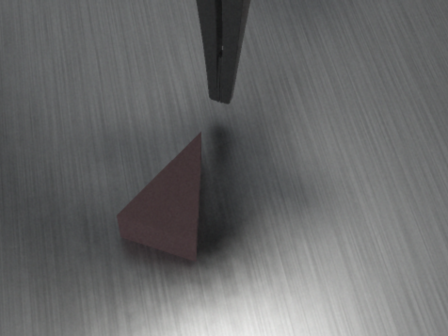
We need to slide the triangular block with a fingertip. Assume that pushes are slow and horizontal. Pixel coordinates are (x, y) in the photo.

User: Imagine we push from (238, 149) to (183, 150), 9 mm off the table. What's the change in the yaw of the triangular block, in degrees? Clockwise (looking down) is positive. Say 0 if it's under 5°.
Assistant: -21
